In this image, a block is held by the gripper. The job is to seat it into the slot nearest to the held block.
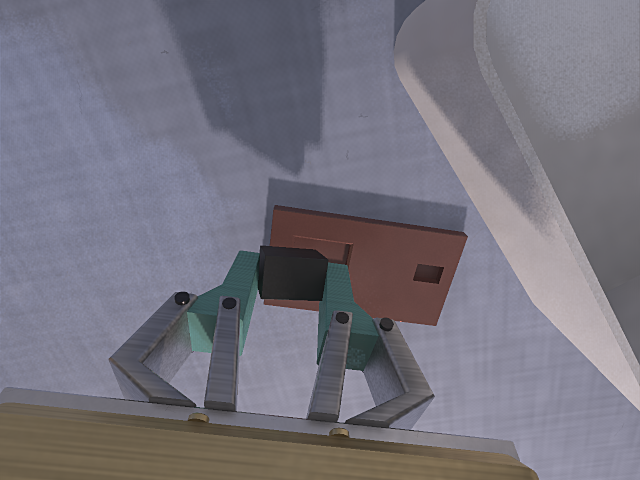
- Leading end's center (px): (286, 266)
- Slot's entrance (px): (319, 259)
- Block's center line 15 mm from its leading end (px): (292, 275)
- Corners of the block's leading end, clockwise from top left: (260, 245), (315, 249), (311, 285), (256, 283)
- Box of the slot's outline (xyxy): [290, 237, 350, 280]
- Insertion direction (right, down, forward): [0.00, -0.41, 0.91]
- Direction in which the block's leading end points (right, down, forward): [-0.25, -0.16, 0.95]
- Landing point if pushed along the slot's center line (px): (288, 252)
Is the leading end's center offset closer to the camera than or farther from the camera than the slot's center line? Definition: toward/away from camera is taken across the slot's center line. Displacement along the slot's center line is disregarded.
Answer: Closer
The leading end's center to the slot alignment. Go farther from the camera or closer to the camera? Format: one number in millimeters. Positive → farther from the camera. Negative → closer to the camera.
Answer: 2.6
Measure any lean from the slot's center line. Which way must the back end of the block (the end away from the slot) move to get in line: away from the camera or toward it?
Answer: Away from the camera
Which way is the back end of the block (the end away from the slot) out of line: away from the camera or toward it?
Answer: Toward it
